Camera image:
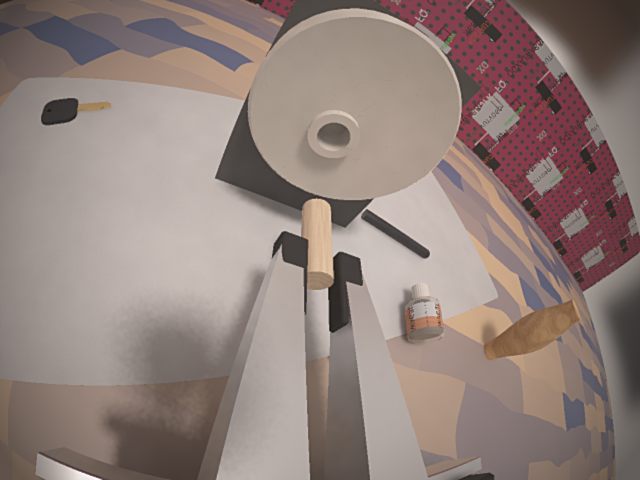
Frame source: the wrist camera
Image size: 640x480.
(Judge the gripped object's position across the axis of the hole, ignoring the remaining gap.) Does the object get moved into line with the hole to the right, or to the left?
right

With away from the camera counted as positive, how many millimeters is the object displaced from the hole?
27.4 mm

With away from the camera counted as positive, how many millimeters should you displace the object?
-27.4 mm

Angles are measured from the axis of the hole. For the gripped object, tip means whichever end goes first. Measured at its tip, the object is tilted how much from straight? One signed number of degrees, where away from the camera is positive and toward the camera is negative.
+3°

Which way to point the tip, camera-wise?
Toward the camera.

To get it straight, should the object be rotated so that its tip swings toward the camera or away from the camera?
Toward the camera
